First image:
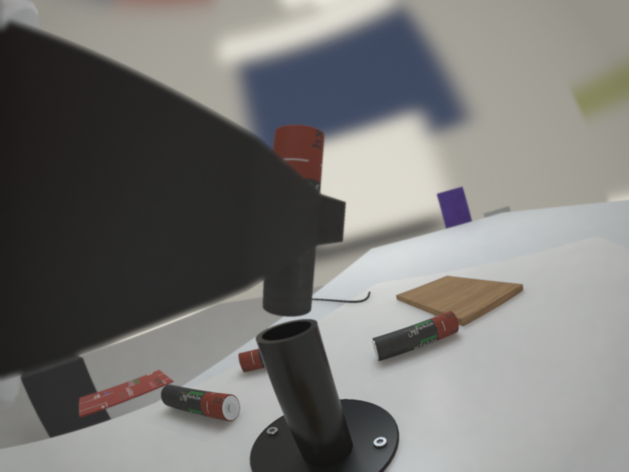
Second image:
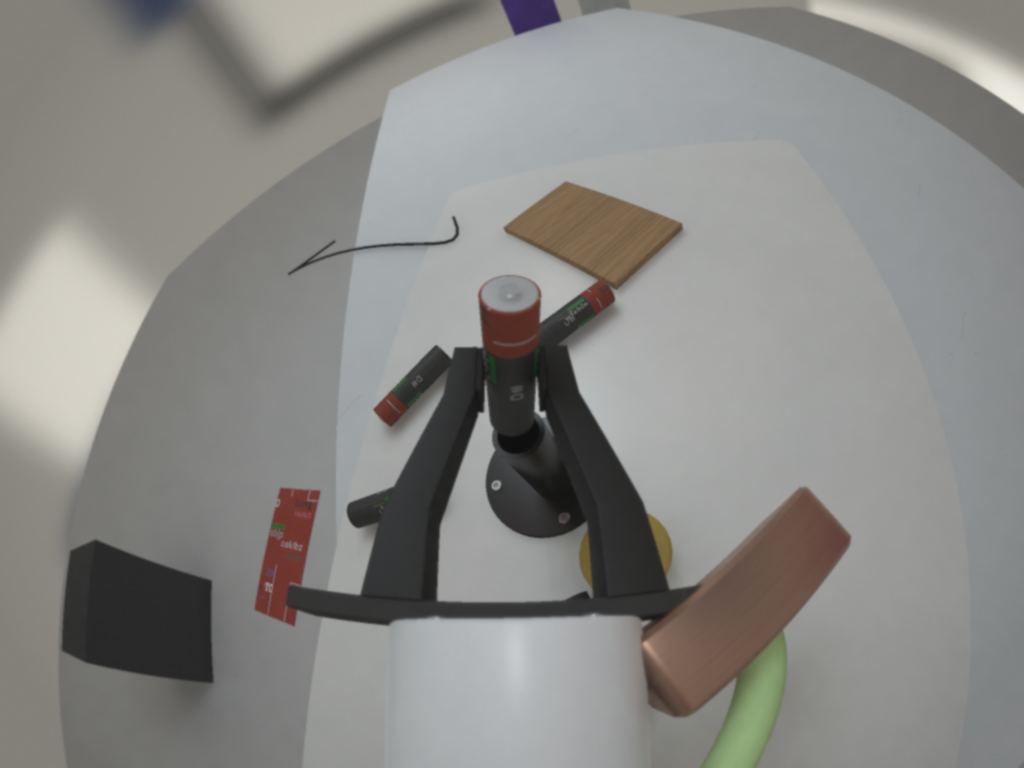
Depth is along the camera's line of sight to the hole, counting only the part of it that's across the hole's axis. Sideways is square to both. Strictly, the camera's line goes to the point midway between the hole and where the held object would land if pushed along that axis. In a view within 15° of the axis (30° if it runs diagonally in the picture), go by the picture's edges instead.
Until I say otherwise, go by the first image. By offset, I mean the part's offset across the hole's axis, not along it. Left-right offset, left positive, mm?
-3 mm

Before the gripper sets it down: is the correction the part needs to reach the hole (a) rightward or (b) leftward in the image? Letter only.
b

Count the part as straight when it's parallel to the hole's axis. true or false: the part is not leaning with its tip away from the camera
false

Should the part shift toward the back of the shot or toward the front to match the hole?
Toward the front

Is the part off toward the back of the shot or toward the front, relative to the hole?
Toward the back

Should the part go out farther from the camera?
No

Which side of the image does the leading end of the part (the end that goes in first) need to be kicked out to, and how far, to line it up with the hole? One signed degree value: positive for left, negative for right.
-17.5°

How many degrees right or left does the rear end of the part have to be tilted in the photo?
17.5° left.
